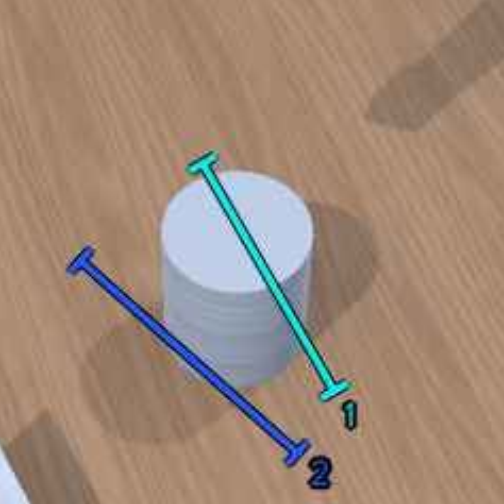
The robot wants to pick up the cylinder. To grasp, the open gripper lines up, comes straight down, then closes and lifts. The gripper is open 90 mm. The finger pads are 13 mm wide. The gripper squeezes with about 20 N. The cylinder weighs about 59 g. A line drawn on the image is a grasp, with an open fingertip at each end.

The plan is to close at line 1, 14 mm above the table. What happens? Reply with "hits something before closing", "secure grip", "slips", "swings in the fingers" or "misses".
secure grip
